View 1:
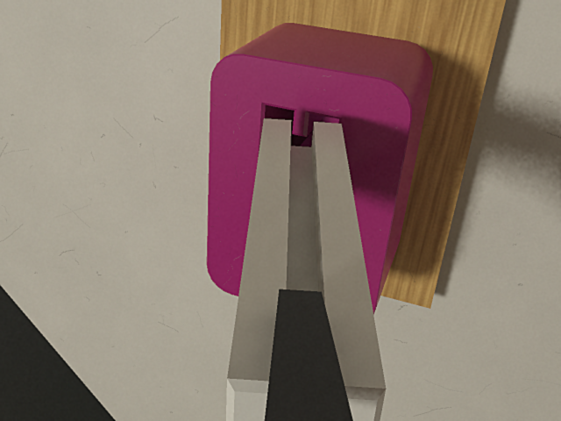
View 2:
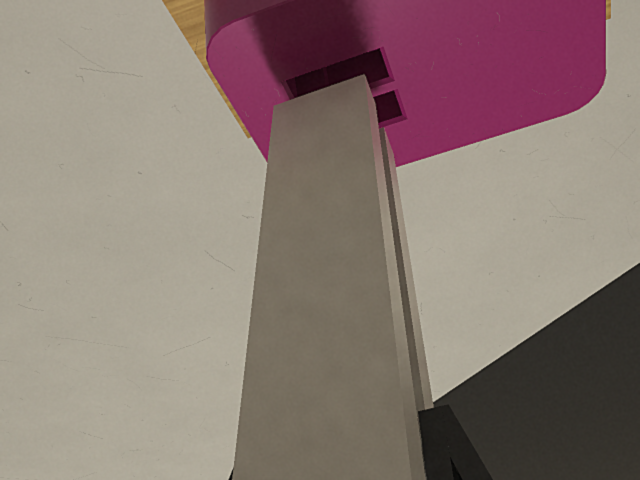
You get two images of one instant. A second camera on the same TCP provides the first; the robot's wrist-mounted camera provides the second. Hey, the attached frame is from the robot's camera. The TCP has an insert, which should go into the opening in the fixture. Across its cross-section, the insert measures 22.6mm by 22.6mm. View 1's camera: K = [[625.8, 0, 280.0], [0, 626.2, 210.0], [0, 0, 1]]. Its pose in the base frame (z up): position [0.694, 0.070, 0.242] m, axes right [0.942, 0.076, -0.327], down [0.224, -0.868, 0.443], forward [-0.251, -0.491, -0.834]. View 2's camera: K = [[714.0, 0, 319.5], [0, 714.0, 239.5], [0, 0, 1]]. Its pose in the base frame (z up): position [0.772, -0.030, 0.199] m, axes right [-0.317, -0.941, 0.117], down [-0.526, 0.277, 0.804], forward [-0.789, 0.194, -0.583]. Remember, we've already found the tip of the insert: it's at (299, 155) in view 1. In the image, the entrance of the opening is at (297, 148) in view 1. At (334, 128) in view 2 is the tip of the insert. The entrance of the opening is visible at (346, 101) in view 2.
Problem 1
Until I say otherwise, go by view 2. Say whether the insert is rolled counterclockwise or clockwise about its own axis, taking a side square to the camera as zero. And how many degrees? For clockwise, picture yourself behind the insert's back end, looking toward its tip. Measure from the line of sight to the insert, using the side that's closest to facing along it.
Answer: counterclockwise, 18.2°
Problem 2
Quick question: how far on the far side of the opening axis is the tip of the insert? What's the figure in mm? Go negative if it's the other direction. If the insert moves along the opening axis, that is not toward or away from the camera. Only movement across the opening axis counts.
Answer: -3.7
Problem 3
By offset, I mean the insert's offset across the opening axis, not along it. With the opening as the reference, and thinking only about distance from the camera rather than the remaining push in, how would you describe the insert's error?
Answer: Closer to the camera than the target
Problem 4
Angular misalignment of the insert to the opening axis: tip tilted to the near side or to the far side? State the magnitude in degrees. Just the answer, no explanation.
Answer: far side, 17.2°
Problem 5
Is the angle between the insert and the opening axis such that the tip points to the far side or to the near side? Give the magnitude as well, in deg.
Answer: far side, 17.2°
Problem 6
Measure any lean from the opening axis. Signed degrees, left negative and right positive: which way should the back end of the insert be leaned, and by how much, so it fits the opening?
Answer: +3.8°
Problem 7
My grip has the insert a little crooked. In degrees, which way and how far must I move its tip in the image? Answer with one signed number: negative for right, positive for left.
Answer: 3.8°
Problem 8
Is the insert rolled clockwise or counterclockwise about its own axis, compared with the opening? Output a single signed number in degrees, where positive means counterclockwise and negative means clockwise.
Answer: 1.1
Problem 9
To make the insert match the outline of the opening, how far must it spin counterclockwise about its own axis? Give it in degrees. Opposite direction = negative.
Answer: -1.1
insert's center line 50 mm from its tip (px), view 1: (299, 241)
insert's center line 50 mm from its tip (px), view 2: (339, 258)
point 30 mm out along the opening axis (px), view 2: (364, 190)
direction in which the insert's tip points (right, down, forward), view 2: [0.00, -0.61, 0.79]
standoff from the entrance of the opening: 12.0 mm
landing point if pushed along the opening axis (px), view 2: (328, 94)
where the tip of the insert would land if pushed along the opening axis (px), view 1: (311, 141)
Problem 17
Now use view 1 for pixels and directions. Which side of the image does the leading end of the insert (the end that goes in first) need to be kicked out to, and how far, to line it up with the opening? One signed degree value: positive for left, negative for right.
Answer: -17.6°
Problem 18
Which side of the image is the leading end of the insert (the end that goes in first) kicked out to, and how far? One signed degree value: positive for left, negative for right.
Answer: 17.6°
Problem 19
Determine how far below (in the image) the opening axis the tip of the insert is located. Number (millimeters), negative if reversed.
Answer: -3.2
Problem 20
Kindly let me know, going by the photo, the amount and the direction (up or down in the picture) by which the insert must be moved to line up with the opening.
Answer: Down, 3.2 mm
